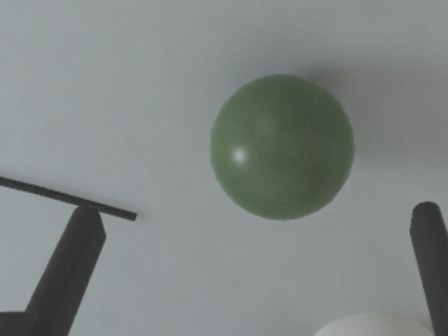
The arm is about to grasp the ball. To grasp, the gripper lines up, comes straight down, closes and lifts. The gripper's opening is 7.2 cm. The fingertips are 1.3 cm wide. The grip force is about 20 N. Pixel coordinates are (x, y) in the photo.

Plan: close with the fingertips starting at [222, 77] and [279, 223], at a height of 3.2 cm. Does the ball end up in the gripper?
Yes.
